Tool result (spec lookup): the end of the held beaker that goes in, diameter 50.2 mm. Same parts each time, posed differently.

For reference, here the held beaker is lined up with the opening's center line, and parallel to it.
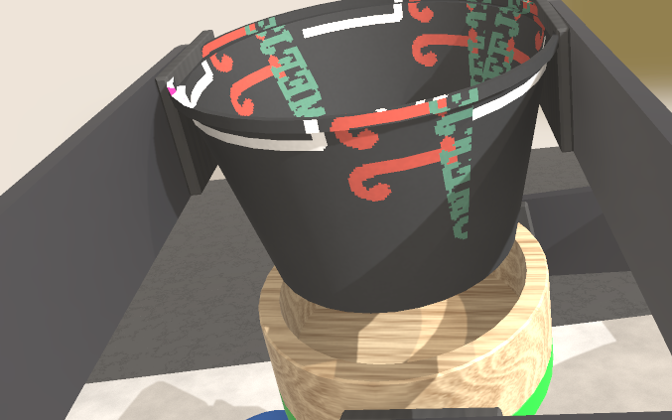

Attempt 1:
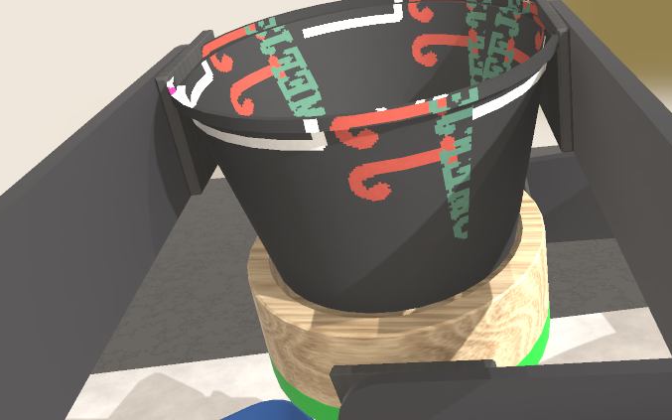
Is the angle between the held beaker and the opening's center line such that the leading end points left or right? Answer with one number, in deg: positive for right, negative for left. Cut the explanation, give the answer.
0
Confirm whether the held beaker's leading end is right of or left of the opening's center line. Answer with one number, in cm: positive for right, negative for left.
+0.01
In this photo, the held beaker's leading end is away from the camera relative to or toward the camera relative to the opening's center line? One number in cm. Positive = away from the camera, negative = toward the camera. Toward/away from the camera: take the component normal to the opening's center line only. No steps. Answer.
-0.05
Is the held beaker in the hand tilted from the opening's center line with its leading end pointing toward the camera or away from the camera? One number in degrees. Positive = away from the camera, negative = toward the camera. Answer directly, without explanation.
0
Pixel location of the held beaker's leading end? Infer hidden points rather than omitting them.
(396, 231)
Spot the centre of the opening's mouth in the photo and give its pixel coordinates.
(395, 231)
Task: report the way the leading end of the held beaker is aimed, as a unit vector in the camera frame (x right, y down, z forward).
[0.12, 0.91, 0.40]

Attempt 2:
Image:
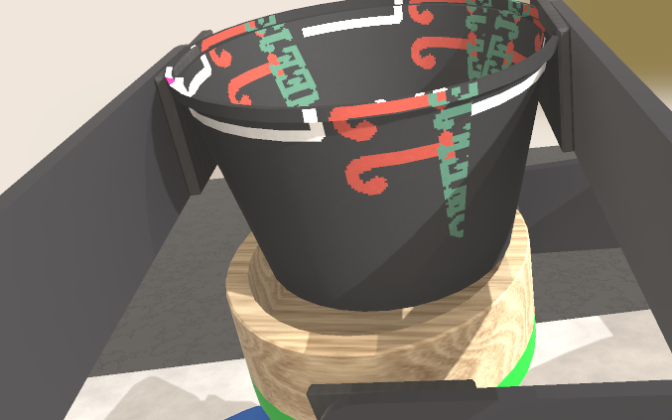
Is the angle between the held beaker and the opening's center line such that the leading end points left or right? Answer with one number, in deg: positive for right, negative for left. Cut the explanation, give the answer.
-2
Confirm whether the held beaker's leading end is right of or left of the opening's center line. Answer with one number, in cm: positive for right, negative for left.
+0.30
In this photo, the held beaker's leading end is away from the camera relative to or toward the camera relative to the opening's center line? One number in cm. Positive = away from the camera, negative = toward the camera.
+0.17
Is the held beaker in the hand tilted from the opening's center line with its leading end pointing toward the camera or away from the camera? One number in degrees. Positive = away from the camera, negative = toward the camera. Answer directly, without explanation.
-1
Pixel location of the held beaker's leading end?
(390, 232)
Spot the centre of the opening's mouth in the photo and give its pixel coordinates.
(377, 244)
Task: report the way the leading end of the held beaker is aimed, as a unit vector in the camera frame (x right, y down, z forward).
[0.09, 0.92, 0.38]

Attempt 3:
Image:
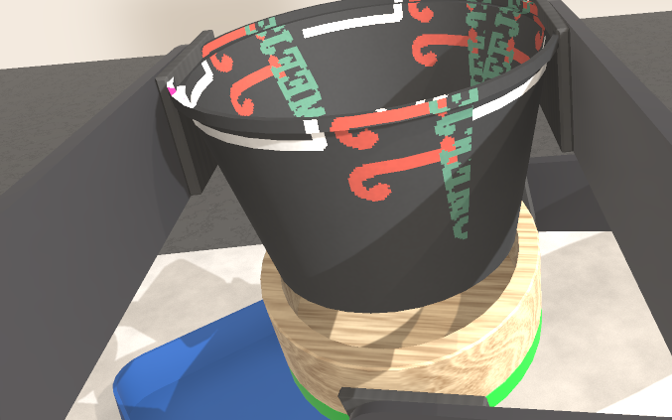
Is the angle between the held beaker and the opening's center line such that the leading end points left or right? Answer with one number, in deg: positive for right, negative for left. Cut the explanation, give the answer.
-2
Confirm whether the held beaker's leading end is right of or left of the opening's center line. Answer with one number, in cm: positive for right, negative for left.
0.00
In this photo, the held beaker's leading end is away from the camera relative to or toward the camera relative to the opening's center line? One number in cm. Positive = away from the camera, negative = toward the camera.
-0.44
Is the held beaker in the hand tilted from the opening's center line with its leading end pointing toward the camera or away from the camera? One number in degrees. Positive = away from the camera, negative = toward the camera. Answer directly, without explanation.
-11
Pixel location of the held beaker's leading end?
(396, 231)
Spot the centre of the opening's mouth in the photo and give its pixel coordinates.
(398, 246)
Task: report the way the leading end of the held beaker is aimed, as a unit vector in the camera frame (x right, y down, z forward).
[0.12, 0.91, 0.40]

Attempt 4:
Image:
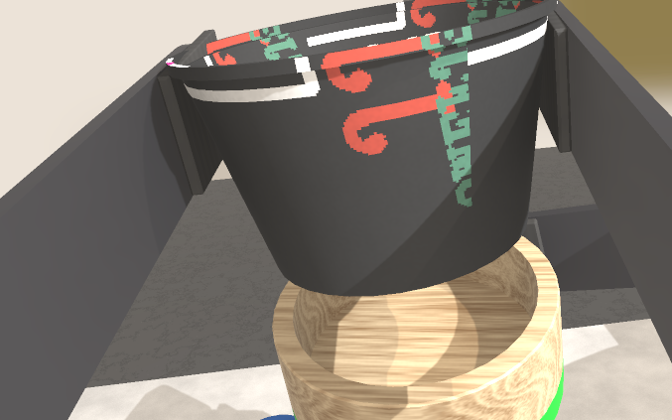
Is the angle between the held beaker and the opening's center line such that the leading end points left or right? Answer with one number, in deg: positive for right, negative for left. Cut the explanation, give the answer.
+2
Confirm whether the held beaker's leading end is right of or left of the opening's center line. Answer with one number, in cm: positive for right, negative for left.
-0.05
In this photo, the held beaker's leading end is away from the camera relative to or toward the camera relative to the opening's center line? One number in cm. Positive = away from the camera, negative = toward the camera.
-0.41
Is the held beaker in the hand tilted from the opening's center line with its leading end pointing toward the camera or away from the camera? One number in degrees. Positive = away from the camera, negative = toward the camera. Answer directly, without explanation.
-10
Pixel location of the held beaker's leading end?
(402, 230)
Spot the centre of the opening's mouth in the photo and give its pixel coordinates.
(414, 291)
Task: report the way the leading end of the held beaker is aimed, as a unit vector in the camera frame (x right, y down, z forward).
[0.16, 0.96, 0.24]

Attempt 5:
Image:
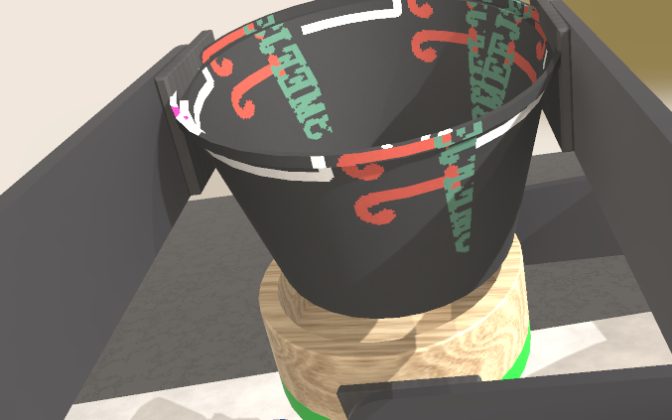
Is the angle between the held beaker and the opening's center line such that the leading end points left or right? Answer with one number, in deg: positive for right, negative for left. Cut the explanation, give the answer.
-1
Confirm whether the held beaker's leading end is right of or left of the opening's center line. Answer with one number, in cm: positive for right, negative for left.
+0.29
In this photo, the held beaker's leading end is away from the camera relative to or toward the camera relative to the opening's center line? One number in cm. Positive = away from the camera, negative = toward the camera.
-0.93
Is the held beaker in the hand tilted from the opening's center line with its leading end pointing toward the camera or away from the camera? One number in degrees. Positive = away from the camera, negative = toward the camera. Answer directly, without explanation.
+7
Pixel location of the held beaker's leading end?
(397, 230)
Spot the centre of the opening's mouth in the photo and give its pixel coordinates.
(390, 262)
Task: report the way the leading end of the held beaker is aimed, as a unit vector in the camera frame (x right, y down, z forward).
[0.11, 0.87, 0.49]
